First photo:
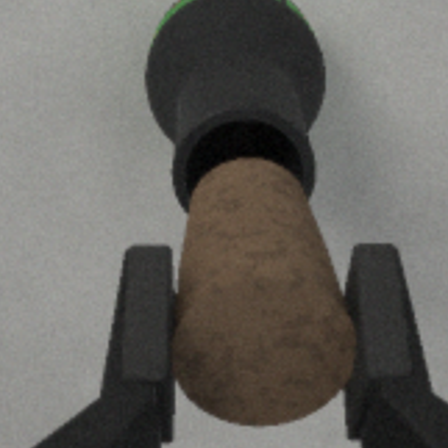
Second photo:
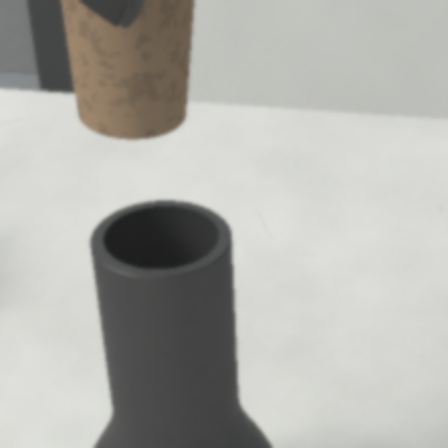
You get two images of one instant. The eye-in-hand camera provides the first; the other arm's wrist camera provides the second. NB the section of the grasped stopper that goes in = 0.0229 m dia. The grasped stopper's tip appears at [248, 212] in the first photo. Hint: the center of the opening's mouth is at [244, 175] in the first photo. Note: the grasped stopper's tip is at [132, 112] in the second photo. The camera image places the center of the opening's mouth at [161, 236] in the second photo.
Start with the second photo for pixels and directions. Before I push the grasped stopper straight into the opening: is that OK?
No. Tilt the grasped stopper's rear end 3.3 degrees to the left, pivoting on its tip. Move the grasped stopper 3.3 mm to the right and 1.3 mm toward the viewer. Then guide it straight in.
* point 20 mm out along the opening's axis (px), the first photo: [247, 216]
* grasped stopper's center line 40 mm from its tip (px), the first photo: [263, 346]
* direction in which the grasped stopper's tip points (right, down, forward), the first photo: [-0.01, -0.30, 0.95]
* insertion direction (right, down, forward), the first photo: [0.00, -0.24, 0.97]
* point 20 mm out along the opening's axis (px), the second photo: [153, 145]
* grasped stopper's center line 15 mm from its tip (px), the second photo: [129, 34]
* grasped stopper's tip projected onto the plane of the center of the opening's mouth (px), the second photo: [144, 234]
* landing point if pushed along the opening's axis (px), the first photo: [243, 158]
